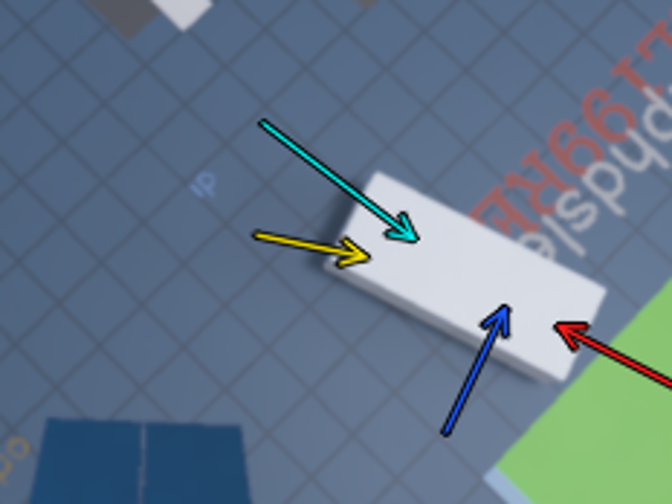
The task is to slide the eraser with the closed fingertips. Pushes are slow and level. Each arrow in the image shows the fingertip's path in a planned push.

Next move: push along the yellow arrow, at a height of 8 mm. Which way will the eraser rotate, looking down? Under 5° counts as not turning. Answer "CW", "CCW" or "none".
none
